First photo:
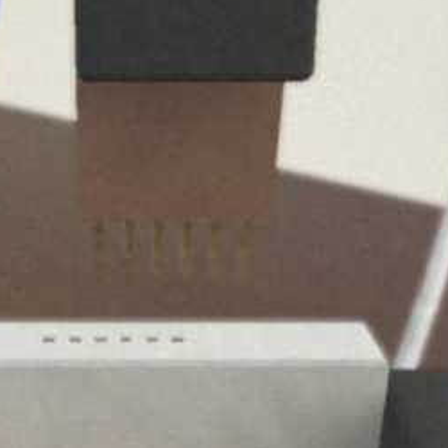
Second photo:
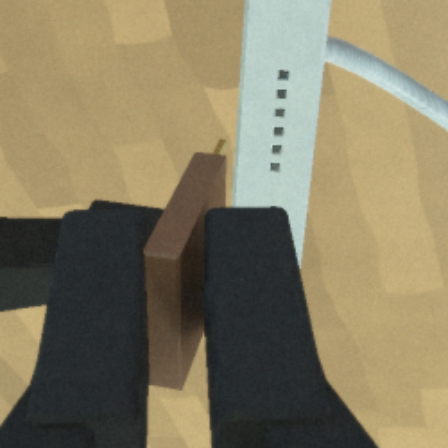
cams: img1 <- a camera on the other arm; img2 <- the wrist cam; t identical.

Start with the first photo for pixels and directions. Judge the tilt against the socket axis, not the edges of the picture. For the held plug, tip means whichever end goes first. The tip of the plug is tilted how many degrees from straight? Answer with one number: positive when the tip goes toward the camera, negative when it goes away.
-8°
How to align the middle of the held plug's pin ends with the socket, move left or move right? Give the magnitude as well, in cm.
left, 0.53 cm
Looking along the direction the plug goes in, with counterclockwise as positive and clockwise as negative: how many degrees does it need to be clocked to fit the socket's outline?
-2°
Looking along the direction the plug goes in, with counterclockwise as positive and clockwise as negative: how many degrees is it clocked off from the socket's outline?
2°
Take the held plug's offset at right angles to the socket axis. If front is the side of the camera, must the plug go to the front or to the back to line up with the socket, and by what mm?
To the back, 5.9 mm.
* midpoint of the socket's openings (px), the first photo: (112,339)
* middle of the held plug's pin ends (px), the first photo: (170,276)
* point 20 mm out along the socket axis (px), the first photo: (112,135)
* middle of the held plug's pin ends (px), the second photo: (222,189)
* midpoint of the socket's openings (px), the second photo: (278,122)
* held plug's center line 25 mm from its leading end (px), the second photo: (167,314)
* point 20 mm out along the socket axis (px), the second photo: (273,205)
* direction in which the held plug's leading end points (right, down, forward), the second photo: [0.26, -0.49, 0.83]
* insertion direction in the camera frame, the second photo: [0.13, -0.51, 0.85]
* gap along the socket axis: 0.88 cm
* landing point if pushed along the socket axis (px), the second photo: (227,155)
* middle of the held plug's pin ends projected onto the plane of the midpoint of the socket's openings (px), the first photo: (168,365)
